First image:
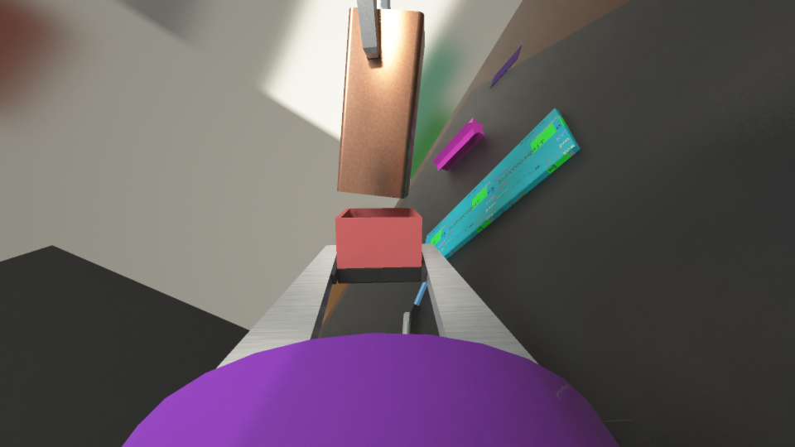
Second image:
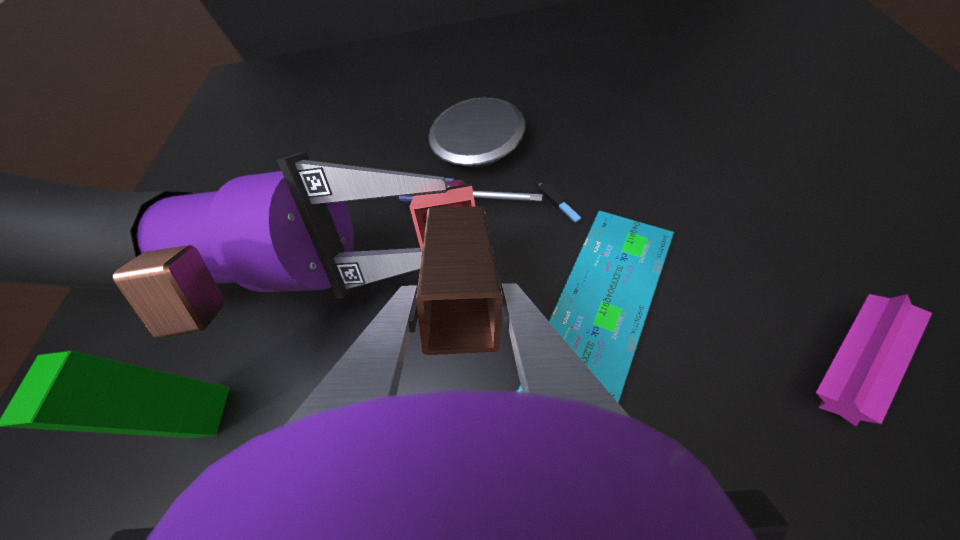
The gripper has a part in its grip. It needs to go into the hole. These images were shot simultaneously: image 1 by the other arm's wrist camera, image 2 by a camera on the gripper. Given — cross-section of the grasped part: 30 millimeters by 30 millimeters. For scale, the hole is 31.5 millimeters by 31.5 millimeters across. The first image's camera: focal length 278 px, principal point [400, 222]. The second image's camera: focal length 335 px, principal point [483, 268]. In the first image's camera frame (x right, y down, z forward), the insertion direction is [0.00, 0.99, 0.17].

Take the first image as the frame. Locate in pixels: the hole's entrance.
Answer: [379, 212]
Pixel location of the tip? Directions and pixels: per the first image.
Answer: [375, 193]
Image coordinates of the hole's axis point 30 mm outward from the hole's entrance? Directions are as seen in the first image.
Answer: [378, 146]
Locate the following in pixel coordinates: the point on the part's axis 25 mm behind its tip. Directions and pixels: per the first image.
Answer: [380, 139]
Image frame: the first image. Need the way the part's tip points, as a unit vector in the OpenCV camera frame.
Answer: [-0.11, 0.98, 0.16]
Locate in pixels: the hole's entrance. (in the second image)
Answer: [447, 231]
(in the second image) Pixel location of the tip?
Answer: [456, 232]
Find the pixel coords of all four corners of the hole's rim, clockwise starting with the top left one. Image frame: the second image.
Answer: [413, 209], [470, 199], [479, 251], [426, 259]
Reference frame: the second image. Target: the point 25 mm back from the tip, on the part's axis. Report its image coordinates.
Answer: [457, 257]
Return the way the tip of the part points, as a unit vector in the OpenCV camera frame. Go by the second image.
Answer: [-0.08, -0.56, 0.82]
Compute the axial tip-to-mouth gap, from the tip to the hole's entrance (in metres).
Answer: 0.0086
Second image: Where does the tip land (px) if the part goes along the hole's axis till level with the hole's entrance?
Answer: [456, 226]
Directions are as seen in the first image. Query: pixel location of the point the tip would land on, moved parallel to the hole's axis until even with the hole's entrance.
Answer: [376, 210]
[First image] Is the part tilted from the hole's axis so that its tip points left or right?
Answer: Left
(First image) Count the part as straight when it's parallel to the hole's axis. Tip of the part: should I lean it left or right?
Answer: Right.
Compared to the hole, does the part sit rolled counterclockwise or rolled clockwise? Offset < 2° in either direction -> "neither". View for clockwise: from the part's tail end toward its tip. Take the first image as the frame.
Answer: Clockwise
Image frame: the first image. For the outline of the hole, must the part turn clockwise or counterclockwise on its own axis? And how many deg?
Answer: 9° counterclockwise
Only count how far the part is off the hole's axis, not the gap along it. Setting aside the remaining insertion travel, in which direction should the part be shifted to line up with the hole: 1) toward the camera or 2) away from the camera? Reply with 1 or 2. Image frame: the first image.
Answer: 1
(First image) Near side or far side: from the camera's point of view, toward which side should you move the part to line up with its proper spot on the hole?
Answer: Near side
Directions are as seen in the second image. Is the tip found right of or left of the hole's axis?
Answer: Right
